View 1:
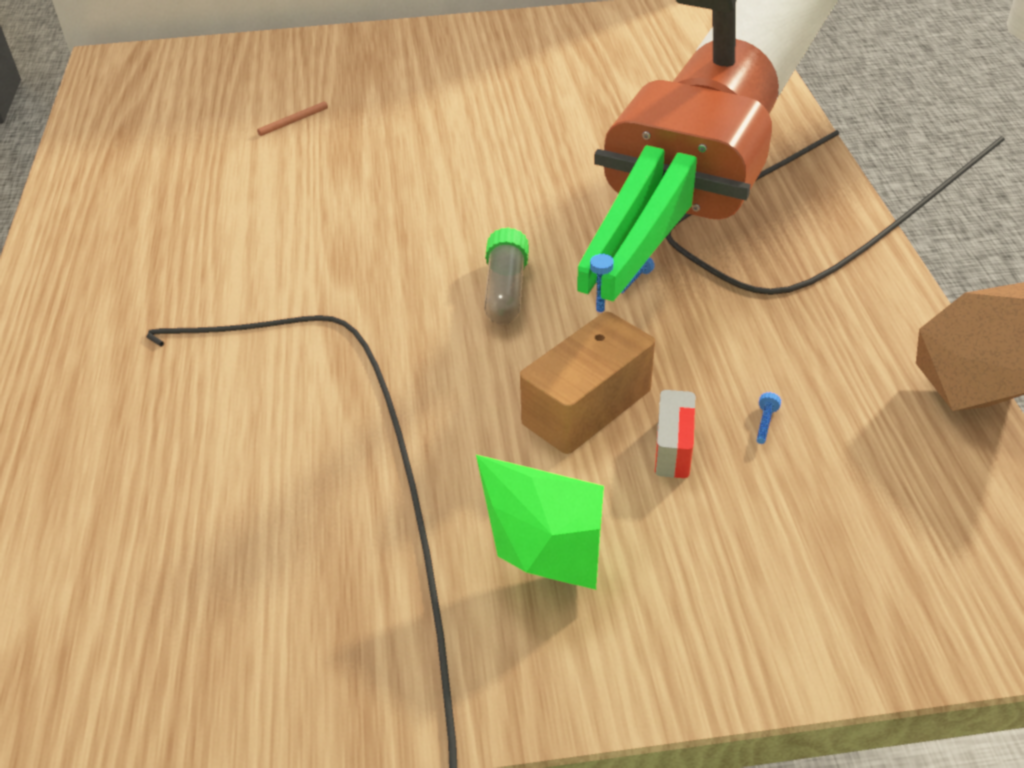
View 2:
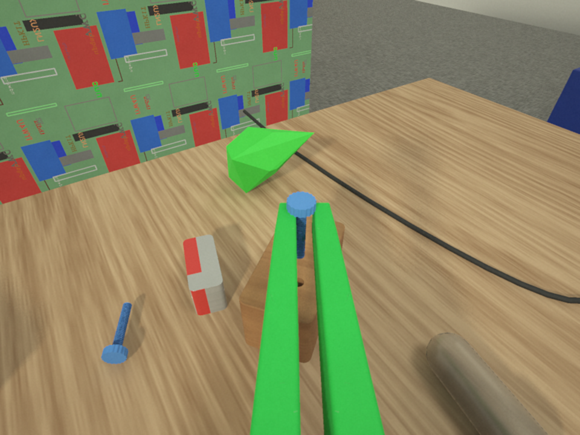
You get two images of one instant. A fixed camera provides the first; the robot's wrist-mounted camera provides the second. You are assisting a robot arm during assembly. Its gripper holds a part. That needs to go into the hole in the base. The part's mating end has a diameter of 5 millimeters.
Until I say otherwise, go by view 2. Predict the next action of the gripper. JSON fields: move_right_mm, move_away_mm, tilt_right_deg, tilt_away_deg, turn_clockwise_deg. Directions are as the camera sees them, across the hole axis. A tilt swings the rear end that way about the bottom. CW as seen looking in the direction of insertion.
{"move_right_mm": -0.2, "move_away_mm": 0.2, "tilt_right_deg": -1, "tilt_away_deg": 0, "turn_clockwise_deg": 0}

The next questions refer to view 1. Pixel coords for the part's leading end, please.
(600, 309)

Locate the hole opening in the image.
(599, 337)

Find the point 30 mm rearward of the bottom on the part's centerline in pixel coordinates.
(601, 264)

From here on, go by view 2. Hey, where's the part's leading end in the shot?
(299, 255)

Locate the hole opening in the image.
(298, 282)

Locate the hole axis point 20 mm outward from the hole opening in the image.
(299, 254)

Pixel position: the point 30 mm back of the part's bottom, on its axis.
(301, 205)

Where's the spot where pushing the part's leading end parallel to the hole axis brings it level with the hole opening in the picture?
(298, 282)

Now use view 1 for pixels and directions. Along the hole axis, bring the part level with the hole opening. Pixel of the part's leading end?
(599, 337)

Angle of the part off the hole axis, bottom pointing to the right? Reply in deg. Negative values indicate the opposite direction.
0
